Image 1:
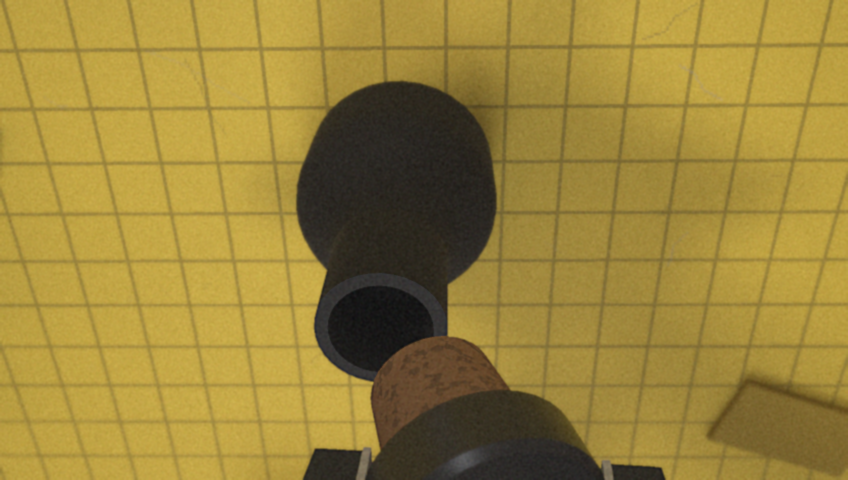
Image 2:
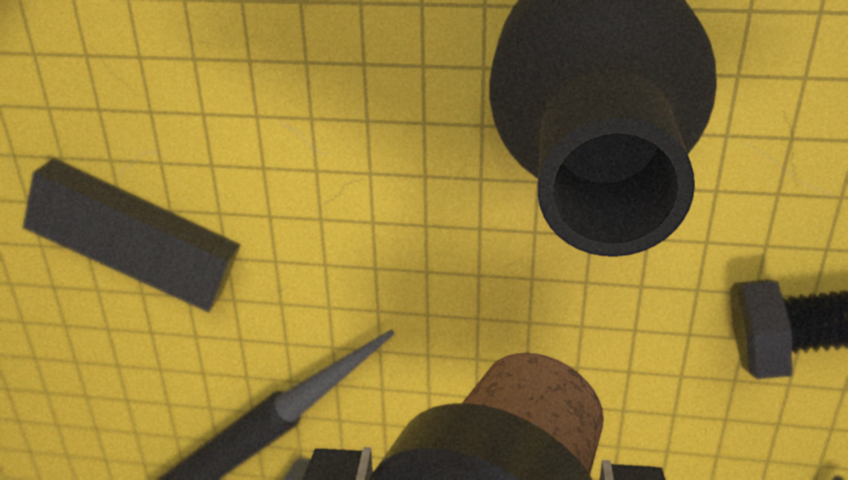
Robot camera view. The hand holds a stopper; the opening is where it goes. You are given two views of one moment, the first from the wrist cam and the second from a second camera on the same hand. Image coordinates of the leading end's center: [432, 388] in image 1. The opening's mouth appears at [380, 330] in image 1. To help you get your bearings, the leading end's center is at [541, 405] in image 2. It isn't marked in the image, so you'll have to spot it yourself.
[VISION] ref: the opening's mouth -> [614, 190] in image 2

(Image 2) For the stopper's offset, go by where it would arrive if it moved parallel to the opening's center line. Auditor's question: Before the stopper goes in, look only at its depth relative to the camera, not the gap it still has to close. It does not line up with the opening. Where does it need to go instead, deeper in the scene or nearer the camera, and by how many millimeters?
Nearer the camera, 15 mm
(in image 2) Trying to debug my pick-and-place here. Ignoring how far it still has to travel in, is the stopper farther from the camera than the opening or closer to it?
Farther
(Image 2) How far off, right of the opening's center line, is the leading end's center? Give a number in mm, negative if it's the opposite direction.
-12
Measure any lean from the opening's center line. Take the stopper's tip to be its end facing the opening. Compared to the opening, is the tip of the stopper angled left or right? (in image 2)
Right.
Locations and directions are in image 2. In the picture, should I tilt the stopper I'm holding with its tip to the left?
Yes
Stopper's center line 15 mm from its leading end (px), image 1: [466, 467]
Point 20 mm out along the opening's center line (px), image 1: [371, 402]
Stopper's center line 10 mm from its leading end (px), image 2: [516, 454]
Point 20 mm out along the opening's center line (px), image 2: [623, 250]
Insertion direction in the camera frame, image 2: [0.14, -0.48, 0.87]
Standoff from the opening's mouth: 36 mm
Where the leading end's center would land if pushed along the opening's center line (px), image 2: [545, 270]
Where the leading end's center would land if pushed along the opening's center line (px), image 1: [435, 256]
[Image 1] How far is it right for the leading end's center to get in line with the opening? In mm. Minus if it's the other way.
-9
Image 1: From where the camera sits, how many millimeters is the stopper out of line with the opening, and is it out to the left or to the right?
9 mm, to the right
